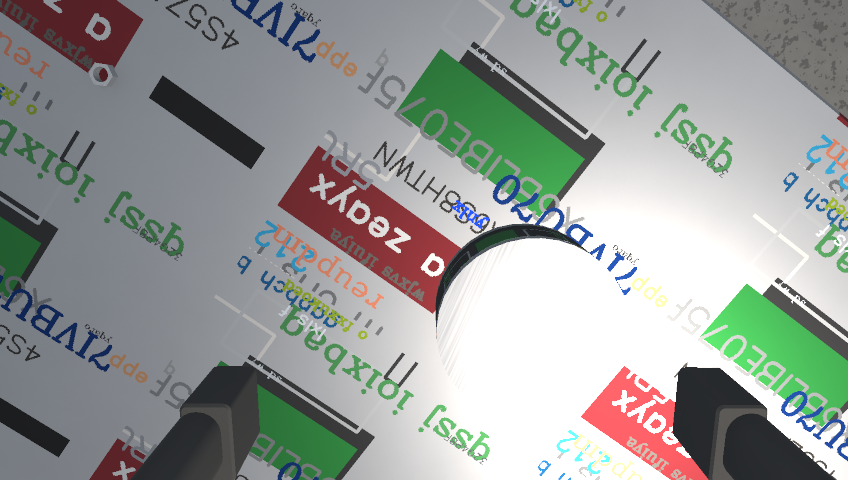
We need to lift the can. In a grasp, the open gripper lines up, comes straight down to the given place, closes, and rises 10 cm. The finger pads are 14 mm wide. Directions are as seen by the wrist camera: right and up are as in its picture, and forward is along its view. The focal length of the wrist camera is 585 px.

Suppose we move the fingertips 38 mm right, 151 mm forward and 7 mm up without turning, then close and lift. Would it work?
Yes

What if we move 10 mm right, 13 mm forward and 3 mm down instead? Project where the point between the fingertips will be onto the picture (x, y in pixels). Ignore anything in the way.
(502, 397)

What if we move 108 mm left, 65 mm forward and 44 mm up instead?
(131, 216)

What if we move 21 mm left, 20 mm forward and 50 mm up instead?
(378, 185)

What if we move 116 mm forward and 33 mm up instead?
(446, 248)
